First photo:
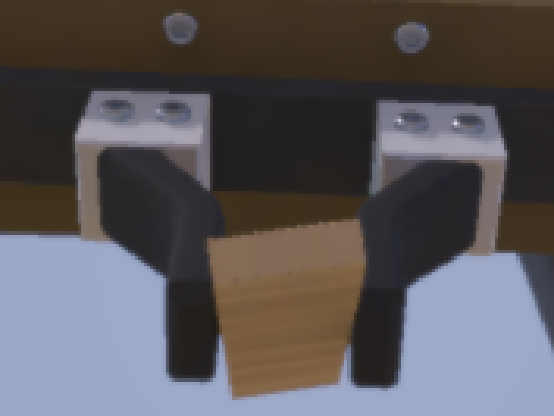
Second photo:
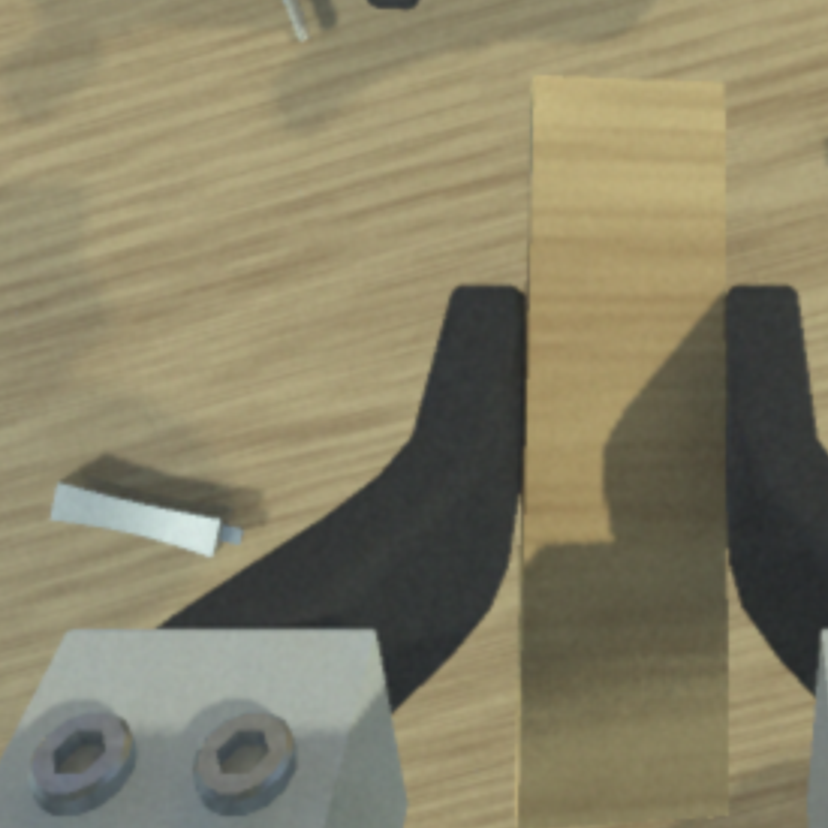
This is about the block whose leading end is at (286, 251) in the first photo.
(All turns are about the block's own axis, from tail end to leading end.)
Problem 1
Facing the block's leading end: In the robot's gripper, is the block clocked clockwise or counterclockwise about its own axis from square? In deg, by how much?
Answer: counterclockwise, 11°
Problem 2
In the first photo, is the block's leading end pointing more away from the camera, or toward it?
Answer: toward
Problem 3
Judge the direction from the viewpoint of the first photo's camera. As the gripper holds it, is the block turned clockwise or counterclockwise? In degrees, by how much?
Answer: counterclockwise, 11°
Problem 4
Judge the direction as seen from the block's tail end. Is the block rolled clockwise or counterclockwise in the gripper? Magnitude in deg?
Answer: clockwise, 11°
